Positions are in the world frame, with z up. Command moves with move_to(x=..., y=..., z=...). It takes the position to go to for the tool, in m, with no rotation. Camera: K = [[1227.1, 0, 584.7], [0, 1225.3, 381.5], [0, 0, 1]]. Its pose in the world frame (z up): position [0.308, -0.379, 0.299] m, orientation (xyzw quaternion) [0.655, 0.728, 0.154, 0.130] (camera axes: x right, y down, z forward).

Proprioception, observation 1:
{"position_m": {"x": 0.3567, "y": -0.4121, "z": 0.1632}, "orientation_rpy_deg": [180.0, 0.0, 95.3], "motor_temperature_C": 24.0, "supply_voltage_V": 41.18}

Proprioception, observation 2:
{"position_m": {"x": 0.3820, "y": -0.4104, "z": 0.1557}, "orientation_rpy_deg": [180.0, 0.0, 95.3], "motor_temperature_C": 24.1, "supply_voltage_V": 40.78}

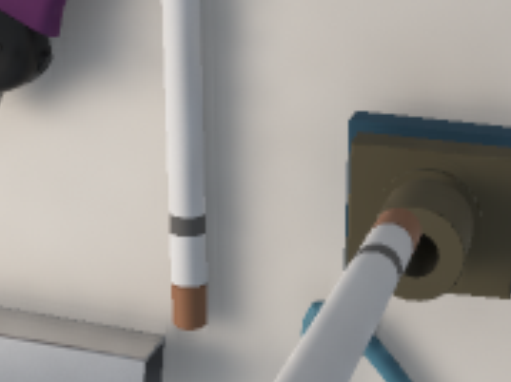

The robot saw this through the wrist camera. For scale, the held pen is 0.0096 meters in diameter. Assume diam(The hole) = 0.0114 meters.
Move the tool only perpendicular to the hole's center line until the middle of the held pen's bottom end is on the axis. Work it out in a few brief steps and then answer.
Now at {"x": 0.3820, "y": -0.4104, "z": 0.1557}
Move by {"x": 0.0145, "y": 0.0010, "z": 0.0000}
x: 0.3820 + 0.0145 = 0.3965
y: -0.4104 + 0.0010 = -0.4094
z: 0.1557 + 0.0000 = 0.1557
=> move_to(x=0.3965, y=-0.4094, z=0.1557)

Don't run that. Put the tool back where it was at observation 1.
move_to(x=0.3567, y=-0.4121, z=0.1632)
